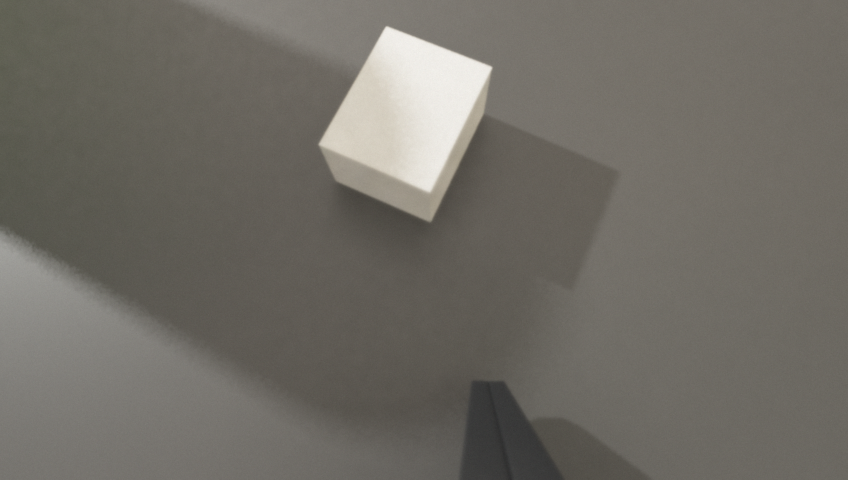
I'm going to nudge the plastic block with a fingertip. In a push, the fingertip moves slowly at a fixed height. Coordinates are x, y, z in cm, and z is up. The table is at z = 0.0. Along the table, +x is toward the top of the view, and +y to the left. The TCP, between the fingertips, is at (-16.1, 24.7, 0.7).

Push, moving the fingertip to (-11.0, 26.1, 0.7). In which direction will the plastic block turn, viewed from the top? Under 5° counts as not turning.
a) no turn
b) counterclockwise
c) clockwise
a
